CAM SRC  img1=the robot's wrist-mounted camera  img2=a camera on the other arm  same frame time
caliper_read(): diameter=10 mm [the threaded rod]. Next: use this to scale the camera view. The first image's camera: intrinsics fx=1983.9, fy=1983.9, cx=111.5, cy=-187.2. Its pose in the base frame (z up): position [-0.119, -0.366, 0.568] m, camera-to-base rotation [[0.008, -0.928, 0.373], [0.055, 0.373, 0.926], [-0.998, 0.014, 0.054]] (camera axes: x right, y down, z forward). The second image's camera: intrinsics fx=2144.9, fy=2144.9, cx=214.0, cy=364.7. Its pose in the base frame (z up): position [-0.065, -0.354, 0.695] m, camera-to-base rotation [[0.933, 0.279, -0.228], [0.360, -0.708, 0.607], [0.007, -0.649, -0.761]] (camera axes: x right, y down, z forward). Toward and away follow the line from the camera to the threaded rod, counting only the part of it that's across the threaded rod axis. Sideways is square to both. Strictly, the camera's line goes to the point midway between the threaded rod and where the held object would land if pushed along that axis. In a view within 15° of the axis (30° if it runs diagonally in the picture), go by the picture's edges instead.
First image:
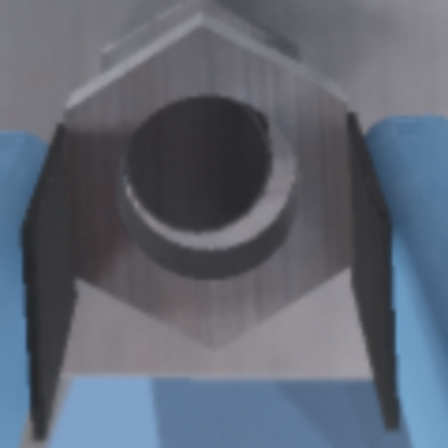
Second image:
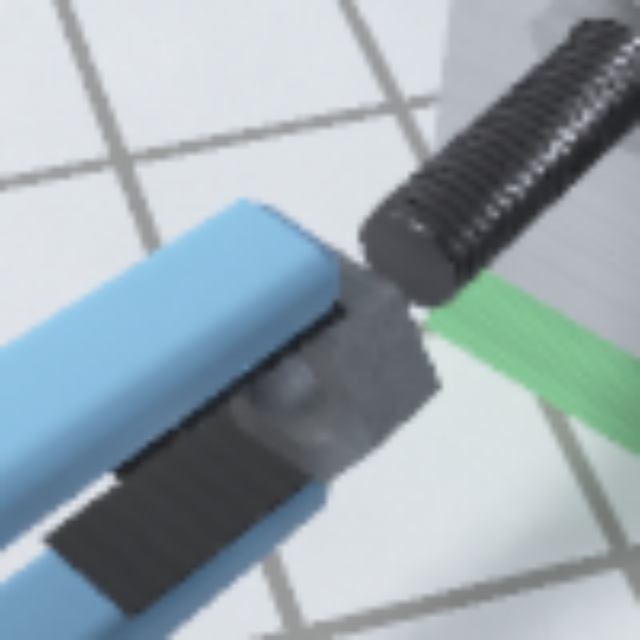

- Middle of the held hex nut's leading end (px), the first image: (208, 163)
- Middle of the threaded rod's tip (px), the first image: (197, 160)
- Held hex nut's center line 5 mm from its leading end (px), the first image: (208, 177)
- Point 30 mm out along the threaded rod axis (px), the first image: (190, 238)
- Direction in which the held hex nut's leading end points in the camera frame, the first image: [0.05, 0.01, 1.00]
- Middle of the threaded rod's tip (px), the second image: (404, 262)
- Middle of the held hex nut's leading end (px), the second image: (352, 328)
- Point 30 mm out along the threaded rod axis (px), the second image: (157, 487)
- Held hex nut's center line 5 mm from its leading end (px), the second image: (311, 364)
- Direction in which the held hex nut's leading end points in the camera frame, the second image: [0.67, -0.56, 0.48]
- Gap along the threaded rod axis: 8 mm
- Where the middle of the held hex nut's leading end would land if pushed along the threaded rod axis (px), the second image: (412, 273)
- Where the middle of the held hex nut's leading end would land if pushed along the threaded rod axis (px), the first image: (209, 147)
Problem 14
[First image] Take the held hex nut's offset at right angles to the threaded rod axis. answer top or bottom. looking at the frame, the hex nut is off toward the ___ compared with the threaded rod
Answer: top
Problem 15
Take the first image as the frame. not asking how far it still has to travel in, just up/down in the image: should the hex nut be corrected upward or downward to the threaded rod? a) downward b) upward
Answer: a
